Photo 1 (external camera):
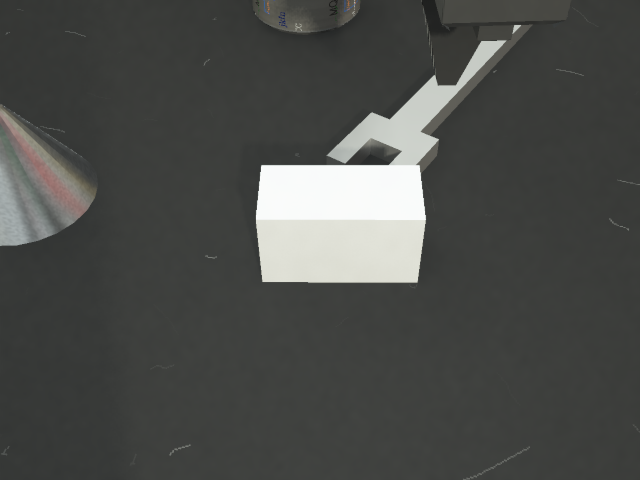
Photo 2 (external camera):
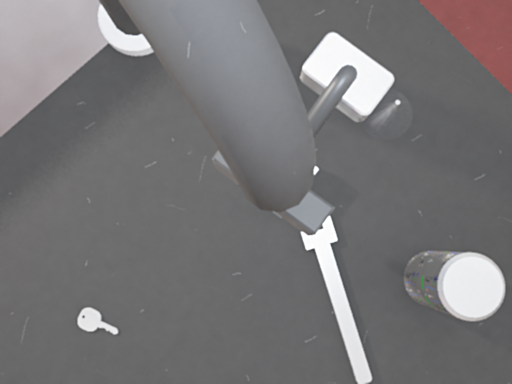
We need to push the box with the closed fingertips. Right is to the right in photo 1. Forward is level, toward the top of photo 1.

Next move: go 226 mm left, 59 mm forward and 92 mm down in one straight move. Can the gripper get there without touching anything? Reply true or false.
false
